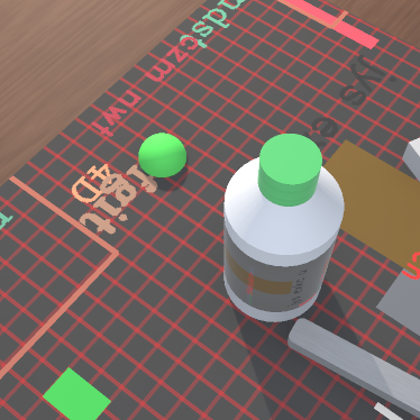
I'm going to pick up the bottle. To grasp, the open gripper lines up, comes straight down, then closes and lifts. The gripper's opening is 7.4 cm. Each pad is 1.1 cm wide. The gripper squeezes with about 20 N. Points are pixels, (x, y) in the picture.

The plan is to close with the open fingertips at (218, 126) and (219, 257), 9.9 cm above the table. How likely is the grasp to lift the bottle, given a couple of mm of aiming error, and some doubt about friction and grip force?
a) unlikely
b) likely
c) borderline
a
